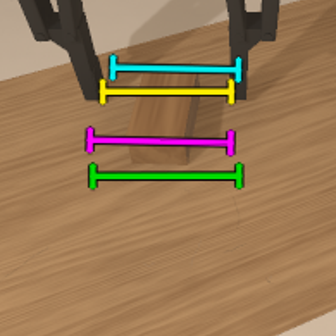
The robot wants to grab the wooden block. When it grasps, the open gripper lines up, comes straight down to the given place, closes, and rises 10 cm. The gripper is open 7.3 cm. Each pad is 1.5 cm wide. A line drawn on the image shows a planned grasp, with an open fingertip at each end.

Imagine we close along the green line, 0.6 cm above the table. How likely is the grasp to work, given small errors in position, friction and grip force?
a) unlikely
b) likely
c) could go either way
a
